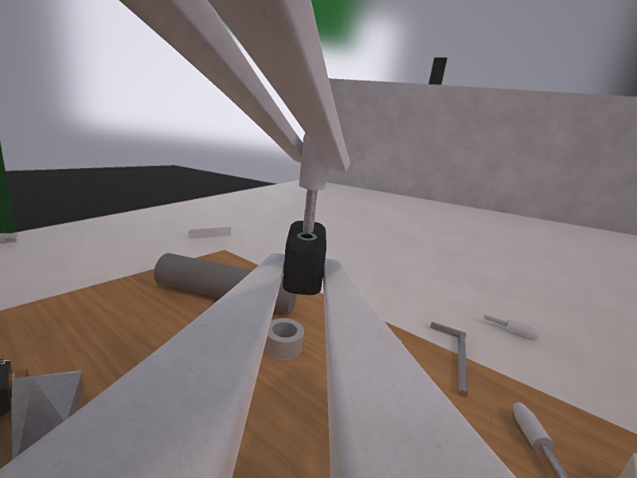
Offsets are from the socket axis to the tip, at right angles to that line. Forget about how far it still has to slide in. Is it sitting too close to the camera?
Yes

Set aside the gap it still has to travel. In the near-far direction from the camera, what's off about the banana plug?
It's too near the camera.
